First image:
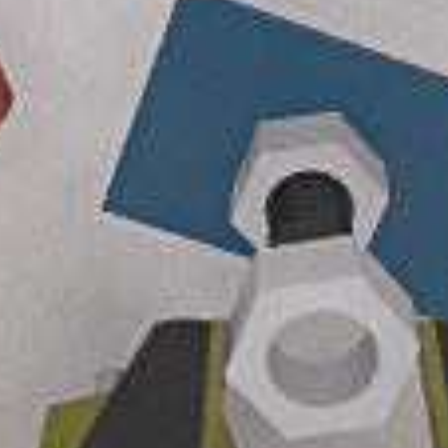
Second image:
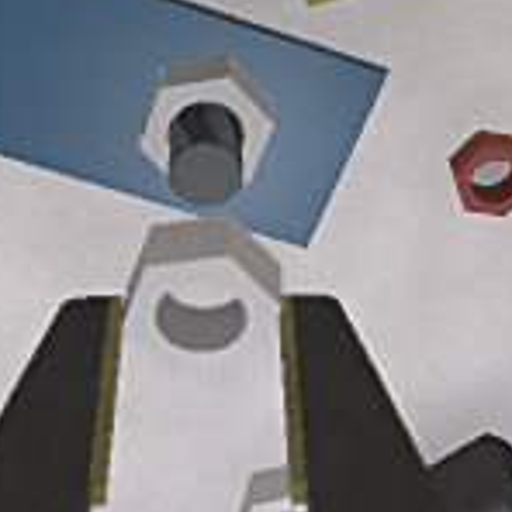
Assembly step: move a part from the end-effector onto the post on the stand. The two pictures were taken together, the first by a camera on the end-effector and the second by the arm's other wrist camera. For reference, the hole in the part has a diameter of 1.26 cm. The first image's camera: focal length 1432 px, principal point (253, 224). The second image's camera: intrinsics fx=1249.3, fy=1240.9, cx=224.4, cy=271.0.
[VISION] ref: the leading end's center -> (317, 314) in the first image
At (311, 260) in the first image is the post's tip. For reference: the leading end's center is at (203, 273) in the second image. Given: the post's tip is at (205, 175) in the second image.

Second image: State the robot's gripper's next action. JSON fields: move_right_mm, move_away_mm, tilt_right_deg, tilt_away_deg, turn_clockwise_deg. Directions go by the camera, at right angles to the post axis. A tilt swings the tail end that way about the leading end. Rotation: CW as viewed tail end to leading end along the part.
{"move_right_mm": 0.0, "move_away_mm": -5.0, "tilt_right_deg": 2, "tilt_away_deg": -4, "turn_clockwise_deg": 0}
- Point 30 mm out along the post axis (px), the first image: (316, 400)
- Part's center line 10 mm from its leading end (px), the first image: (322, 359)
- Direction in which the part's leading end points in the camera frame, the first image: [-0.02, -0.44, 0.90]
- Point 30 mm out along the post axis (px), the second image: (203, 282)
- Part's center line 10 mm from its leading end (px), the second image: (200, 316)
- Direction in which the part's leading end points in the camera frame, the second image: [0.03, -0.60, 0.80]
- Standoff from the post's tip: 20.1 mm
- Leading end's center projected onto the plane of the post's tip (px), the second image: (204, 203)
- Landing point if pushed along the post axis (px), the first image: (313, 227)
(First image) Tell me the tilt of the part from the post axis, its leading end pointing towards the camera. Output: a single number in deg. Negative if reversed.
-4
